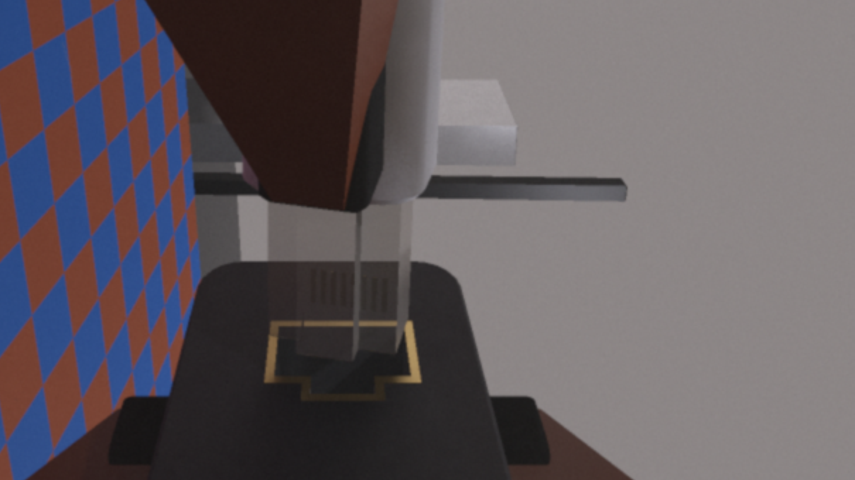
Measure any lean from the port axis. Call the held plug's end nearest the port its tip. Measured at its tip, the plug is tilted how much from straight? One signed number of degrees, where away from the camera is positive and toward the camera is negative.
-8°
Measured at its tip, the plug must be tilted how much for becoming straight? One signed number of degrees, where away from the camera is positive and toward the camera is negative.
+8°
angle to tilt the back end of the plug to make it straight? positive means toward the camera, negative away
+8°
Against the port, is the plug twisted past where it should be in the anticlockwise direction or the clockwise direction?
clockwise
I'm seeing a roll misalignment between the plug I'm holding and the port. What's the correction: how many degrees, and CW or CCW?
15° CCW
